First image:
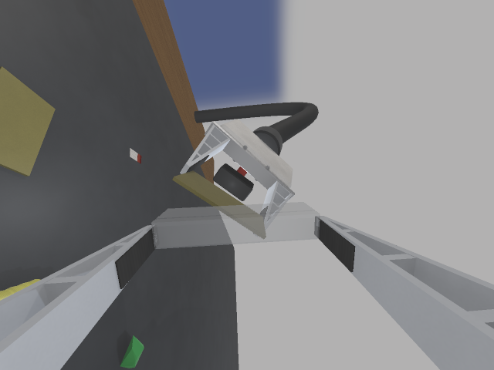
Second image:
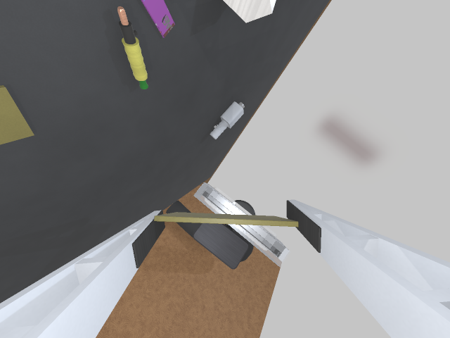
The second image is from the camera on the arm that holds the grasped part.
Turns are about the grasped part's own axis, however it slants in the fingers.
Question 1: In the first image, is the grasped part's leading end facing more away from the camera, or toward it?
toward
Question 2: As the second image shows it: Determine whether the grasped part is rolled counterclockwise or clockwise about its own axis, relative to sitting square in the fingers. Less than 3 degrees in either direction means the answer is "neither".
clockwise
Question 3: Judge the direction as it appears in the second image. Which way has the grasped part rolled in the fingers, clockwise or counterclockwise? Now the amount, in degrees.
7 degrees clockwise
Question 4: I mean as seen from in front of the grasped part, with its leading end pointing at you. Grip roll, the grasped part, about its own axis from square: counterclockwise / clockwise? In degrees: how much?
7 degrees counterclockwise
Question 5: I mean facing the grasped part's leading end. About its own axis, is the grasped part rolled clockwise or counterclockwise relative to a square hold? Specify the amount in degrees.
7 degrees counterclockwise
